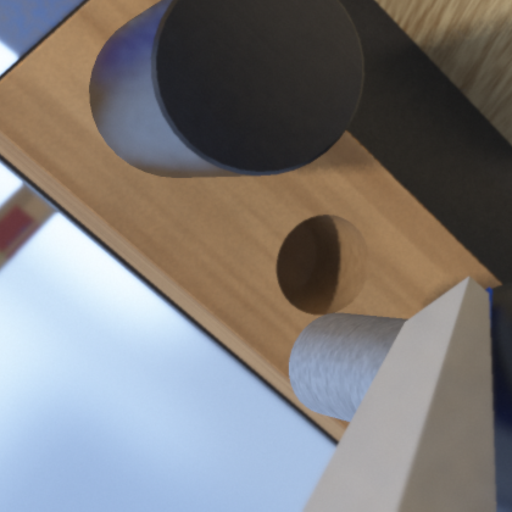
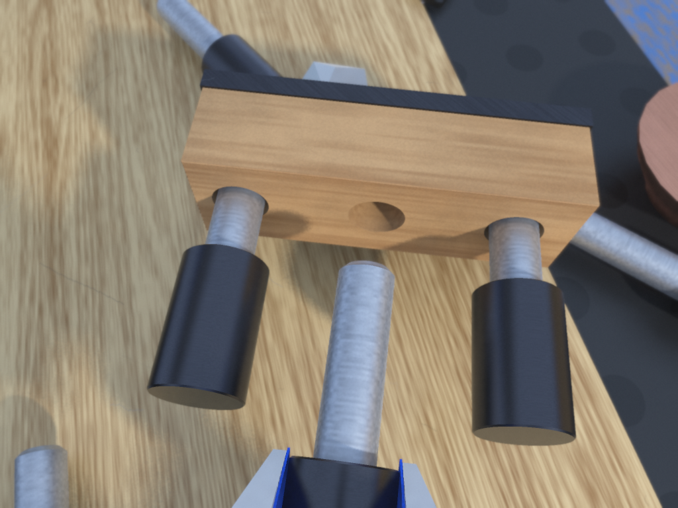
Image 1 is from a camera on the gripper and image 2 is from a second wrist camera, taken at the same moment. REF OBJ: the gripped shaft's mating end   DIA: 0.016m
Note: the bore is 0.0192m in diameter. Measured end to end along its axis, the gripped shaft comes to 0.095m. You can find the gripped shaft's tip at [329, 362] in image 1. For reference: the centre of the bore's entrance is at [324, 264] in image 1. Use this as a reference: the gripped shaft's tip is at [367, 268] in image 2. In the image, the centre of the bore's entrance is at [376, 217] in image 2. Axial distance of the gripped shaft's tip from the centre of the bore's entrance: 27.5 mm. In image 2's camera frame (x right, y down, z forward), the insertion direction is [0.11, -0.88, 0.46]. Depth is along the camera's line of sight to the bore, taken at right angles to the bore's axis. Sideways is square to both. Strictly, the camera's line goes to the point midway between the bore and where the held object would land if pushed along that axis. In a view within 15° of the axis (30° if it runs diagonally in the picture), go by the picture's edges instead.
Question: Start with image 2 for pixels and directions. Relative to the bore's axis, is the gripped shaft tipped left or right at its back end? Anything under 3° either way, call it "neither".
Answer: neither
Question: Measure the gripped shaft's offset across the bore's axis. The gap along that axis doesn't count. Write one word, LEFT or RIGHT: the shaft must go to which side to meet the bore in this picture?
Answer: RIGHT
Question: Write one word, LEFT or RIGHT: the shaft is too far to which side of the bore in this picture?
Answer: LEFT
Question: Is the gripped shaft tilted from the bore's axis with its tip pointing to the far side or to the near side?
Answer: Near side
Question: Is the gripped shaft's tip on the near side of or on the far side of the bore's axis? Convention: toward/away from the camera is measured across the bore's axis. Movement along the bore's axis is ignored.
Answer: Near side
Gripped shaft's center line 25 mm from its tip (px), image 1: [405, 375]
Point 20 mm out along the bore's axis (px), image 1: [365, 271]
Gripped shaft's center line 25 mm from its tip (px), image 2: [357, 355]
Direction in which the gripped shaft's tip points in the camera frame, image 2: [0.13, -0.92, 0.38]
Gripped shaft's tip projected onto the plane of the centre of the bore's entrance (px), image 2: [374, 189]
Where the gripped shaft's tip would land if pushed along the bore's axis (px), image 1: [274, 340]
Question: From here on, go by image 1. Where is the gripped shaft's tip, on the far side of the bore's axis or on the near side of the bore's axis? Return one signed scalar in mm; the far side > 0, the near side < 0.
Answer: -4.9
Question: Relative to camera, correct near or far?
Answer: Far
